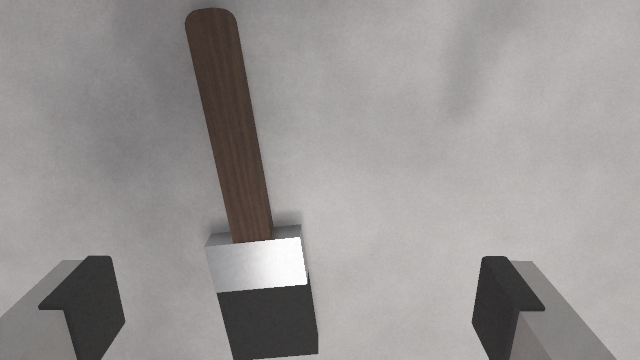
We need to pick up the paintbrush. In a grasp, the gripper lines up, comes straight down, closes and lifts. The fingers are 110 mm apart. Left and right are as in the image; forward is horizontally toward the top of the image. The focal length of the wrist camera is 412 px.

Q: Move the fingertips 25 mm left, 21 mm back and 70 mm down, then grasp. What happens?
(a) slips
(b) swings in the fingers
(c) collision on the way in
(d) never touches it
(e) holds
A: e
